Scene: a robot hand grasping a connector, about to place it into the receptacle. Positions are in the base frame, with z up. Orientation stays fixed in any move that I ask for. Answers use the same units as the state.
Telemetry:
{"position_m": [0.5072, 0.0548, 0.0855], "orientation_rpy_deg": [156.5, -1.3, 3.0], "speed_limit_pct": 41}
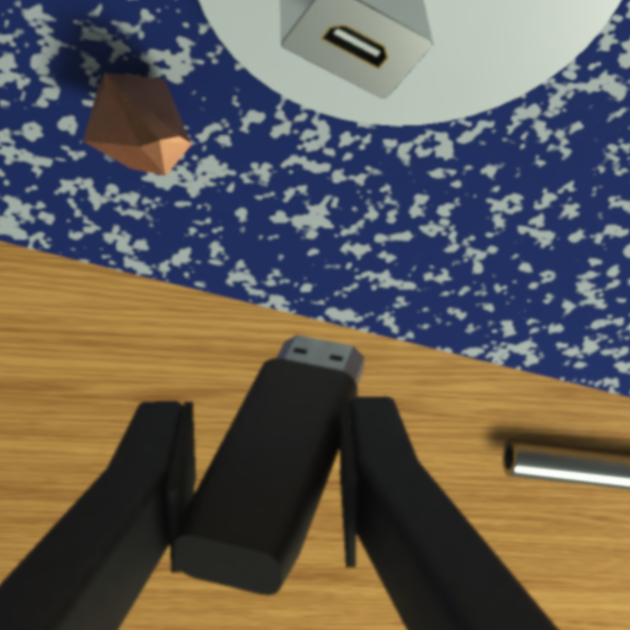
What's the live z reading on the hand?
0.0855

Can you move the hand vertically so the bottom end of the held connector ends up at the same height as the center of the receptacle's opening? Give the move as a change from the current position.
[0.0000, 0.0000, -0.0709]
